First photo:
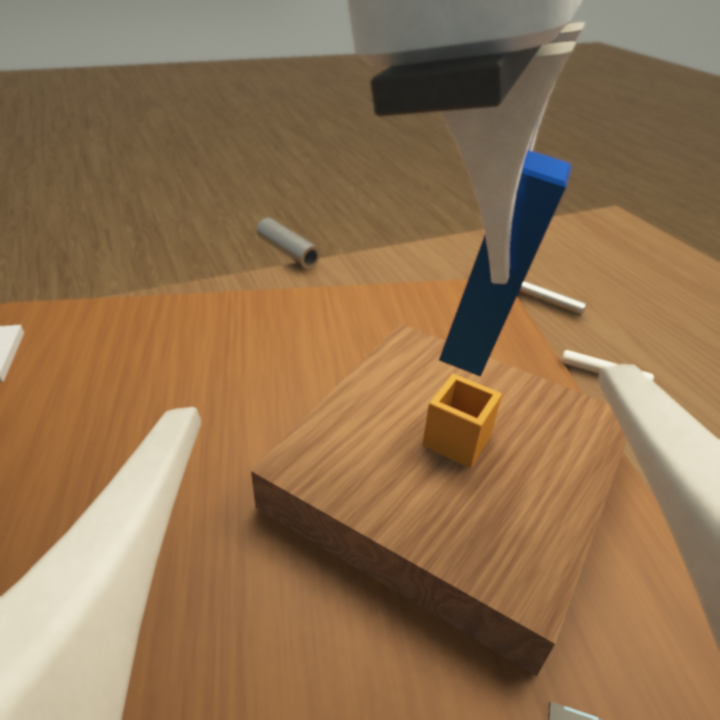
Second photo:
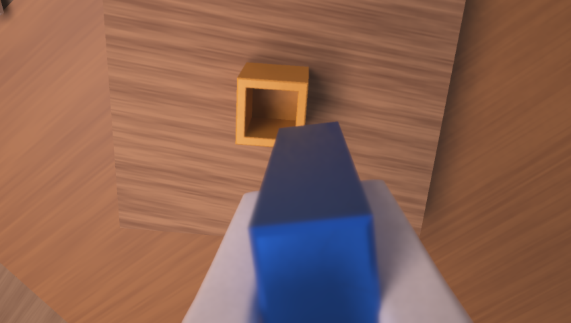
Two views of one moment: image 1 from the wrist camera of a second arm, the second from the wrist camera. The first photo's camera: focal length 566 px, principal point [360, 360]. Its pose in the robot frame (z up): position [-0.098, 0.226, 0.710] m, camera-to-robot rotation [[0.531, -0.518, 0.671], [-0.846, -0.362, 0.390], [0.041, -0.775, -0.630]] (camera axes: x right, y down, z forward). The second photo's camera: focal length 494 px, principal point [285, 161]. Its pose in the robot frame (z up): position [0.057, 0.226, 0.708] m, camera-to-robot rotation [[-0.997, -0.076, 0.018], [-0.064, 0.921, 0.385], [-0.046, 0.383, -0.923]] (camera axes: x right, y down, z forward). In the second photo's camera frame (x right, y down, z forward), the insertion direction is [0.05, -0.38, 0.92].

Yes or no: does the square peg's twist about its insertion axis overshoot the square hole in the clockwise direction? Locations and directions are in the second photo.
No

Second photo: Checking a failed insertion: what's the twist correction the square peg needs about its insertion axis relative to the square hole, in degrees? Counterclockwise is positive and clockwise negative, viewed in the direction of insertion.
-11°

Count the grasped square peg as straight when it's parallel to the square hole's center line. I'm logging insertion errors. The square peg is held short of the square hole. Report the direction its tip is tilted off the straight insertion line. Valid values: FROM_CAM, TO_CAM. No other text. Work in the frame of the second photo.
FROM_CAM

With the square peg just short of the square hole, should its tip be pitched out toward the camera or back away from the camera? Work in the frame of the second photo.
Out toward the camera
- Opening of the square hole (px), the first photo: [466, 397]
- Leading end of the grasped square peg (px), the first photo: [463, 357]
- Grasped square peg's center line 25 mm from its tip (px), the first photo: [486, 300]
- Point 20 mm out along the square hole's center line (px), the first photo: [474, 358]
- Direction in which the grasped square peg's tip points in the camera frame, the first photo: [-0.17, 0.72, 0.68]
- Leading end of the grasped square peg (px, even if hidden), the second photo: [311, 152]
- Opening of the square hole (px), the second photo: [270, 114]
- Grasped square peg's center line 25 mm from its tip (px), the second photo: [312, 179]
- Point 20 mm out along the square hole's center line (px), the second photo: [265, 136]
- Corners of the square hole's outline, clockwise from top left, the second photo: [246, 87], [298, 91], [294, 140], [244, 136]
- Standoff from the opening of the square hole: 29 mm
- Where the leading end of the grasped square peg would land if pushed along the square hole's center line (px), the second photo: [311, 118]
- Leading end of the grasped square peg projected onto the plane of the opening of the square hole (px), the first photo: [451, 416]
